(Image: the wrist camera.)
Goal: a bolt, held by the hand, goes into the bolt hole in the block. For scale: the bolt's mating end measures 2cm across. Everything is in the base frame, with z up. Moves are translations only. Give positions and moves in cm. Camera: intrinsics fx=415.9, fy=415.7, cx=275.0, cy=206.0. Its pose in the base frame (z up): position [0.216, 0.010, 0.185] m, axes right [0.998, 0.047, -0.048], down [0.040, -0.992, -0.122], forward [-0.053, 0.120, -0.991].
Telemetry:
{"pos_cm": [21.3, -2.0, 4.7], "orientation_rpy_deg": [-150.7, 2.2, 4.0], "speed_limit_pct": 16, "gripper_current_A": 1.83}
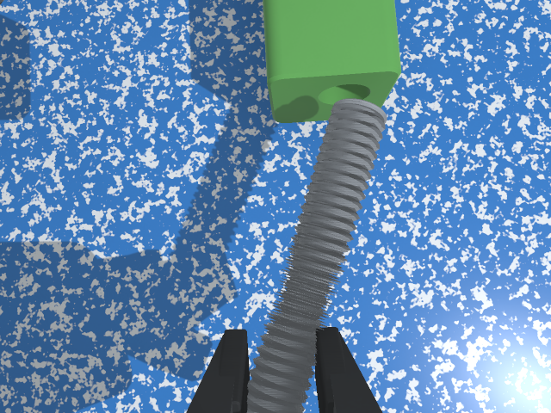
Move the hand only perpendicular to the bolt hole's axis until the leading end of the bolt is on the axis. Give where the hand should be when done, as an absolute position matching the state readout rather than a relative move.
[21.0, -2.0, 3.2]
